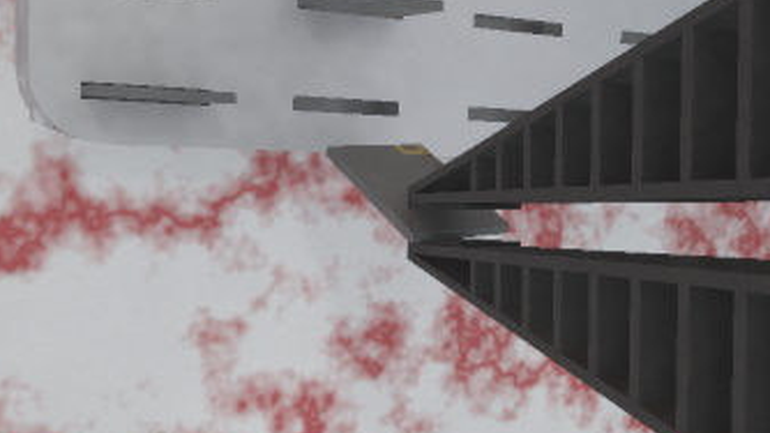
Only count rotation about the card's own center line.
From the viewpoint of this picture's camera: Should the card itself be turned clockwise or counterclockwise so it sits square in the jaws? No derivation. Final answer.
Clockwise
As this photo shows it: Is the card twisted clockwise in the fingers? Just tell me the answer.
No
